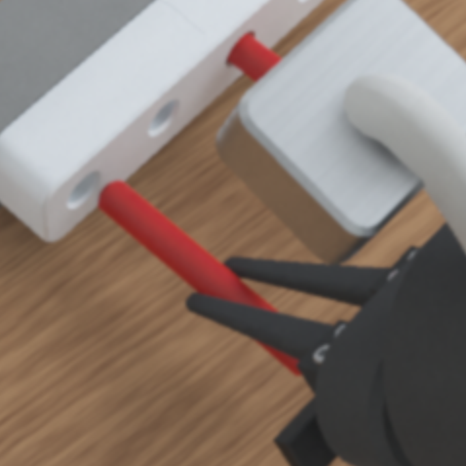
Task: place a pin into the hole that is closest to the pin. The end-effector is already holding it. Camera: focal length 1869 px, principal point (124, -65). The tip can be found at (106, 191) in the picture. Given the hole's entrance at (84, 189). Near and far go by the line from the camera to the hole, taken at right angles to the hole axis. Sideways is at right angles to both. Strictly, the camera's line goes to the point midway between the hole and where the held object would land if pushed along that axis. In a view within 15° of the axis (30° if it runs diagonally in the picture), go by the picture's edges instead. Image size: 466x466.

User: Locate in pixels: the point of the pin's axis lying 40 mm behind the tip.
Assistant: (207, 276)
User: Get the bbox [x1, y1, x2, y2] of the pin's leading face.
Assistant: [97, 181, 115, 201]
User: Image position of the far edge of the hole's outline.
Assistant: (89, 194)
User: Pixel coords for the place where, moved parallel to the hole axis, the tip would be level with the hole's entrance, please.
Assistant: (98, 184)
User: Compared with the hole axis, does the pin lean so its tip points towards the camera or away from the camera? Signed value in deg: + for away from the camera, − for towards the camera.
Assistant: 0
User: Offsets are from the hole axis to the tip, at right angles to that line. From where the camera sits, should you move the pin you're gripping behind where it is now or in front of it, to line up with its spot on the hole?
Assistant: In front
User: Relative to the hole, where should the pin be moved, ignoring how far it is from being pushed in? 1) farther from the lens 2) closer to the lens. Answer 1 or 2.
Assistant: 2
